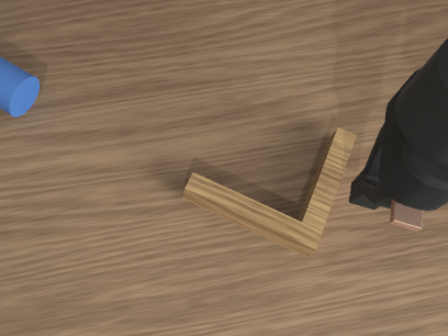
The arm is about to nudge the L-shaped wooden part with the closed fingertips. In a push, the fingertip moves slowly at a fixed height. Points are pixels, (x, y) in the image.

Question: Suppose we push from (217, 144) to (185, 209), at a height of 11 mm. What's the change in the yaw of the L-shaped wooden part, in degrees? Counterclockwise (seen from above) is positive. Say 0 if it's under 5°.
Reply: 23
